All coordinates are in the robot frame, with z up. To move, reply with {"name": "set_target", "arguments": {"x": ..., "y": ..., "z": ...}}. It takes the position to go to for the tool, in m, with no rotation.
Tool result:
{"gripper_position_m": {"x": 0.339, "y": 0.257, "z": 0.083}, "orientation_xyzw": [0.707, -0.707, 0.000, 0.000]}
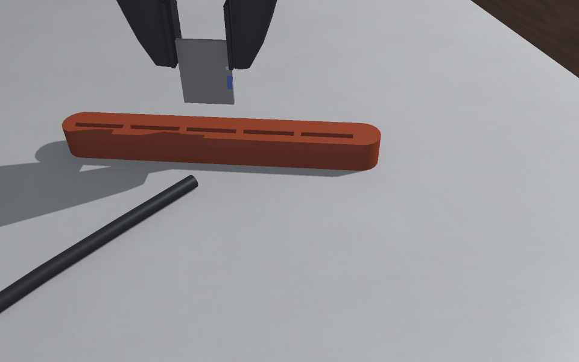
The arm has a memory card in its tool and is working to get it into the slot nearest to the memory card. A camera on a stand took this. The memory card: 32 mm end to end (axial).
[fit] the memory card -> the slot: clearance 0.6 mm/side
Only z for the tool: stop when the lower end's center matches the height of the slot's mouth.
{"name": "set_target", "arguments": {"x": 0.339, "y": 0.257, "z": 0.067}}
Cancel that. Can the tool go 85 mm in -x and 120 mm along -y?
{"name": "set_target", "arguments": {"x": 0.254, "y": 0.137, "z": 0.083}}
